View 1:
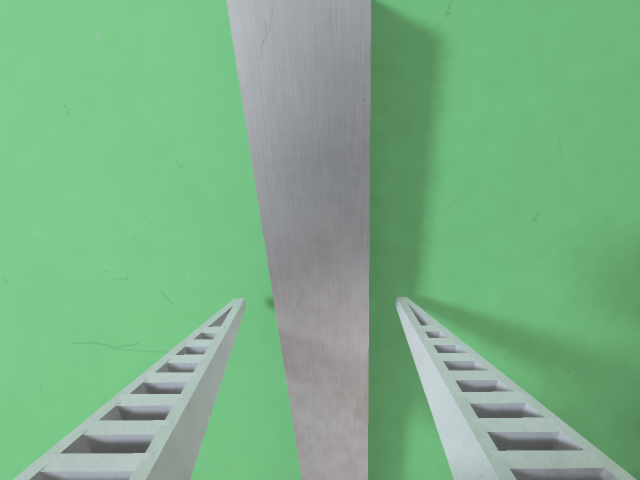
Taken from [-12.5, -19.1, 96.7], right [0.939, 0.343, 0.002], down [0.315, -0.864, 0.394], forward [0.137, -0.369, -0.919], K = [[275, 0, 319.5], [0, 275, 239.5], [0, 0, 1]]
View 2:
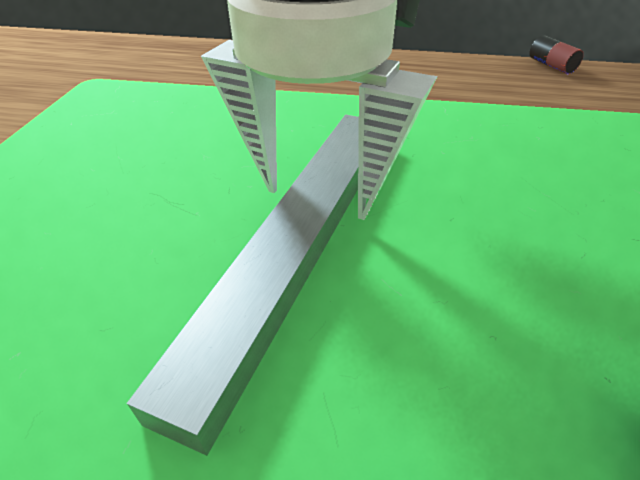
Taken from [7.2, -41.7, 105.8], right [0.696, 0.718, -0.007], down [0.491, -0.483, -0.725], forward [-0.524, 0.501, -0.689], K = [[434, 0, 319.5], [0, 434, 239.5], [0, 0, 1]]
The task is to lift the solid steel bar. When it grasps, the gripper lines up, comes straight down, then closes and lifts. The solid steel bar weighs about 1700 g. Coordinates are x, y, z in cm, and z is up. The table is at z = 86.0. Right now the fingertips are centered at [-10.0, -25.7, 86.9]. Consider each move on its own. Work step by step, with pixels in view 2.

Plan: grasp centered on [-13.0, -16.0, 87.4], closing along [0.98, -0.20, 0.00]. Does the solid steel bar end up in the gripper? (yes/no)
Open fingertips: [352, 117] and [399, 150]
Their height above the table: 1.4 cm
Way in: clear.
The fingers overlap it by 0.9 cm from their tips.
They meet a corner or a slope.
That's too steep for friction to hold.
Answer: no

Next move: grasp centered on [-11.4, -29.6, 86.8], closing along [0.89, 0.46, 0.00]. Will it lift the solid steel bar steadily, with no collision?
Open fingertips: [216, 212] and [303, 232]
Their height above the table: 0.8 cm
Way in: a finger hits the solid steel bar at [310, 215].
Answer: No.
